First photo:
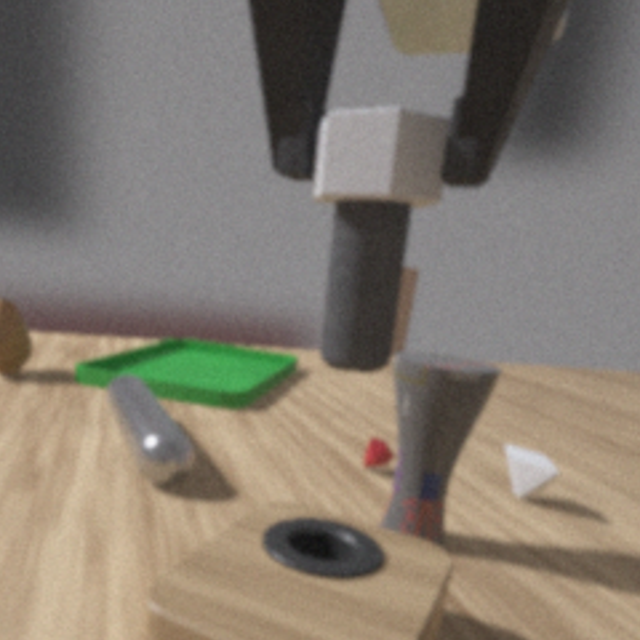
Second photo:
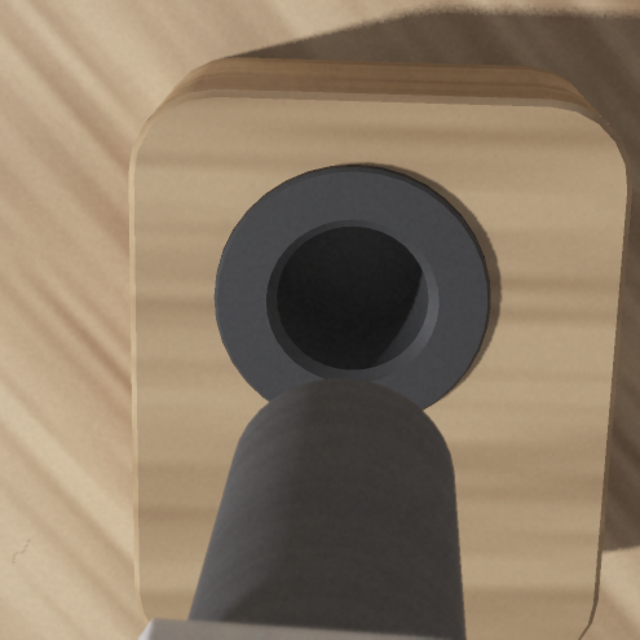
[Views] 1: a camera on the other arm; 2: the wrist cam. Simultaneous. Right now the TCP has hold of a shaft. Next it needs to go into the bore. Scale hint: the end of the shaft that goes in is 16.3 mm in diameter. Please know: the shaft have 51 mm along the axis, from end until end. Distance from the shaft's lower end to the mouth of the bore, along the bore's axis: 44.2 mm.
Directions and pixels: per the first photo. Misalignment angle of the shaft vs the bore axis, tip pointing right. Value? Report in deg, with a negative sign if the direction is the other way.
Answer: 2.2
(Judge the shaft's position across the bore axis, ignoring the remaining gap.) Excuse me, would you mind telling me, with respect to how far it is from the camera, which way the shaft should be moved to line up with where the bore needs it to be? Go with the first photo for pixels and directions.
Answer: Nearer the camera
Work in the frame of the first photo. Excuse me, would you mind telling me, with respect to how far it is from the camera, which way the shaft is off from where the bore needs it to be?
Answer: Too far from the camera
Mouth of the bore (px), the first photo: (322, 542)
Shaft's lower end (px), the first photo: (353, 367)
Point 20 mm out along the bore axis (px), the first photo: (334, 468)
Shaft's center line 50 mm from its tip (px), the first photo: (382, 126)
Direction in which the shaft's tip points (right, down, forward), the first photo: [-0.06, 0.95, 0.32]
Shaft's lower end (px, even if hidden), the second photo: (344, 468)
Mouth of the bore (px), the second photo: (352, 302)
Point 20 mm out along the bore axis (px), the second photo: (350, 378)
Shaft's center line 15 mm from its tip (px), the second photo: (331, 589)
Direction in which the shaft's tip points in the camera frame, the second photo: [0.03, -0.24, 0.97]
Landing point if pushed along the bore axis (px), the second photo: (350, 271)
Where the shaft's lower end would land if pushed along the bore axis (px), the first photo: (326, 537)
